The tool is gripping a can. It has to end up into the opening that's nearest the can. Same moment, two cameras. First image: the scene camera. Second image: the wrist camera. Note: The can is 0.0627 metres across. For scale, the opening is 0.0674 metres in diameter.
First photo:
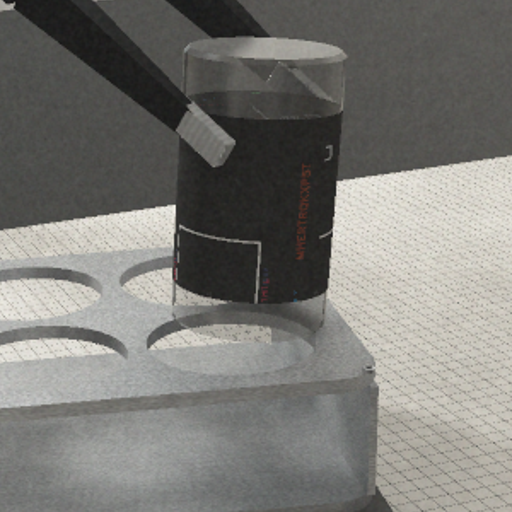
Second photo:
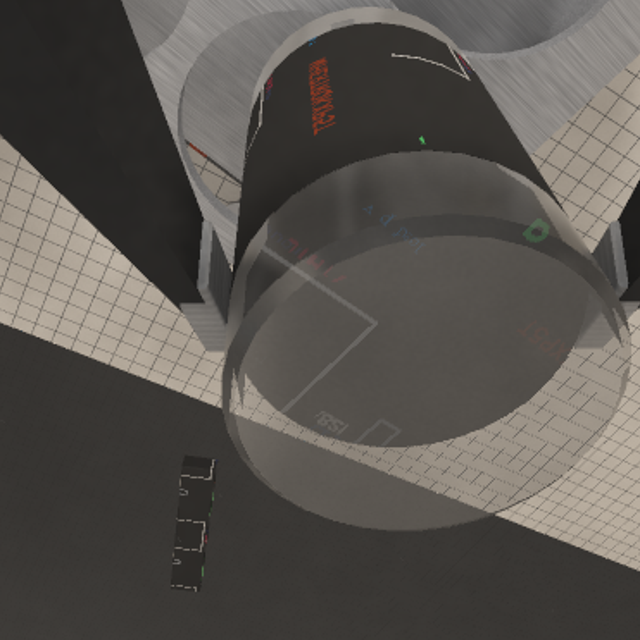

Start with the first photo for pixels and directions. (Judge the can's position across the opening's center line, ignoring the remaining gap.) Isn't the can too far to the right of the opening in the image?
Yes
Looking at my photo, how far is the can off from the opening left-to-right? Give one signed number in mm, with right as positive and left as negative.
+6.8 mm
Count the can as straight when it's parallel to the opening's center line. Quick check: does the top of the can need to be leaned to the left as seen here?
Yes.
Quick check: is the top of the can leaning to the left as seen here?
No.
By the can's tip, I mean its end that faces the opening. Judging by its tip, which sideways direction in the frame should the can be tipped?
Right
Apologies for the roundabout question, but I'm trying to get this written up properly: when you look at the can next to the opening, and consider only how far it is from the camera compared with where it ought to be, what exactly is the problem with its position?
It's too far from the camera
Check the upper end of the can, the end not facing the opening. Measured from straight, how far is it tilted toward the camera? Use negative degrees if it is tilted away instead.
-3.5°
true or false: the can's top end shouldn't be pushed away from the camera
true
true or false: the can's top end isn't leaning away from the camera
false
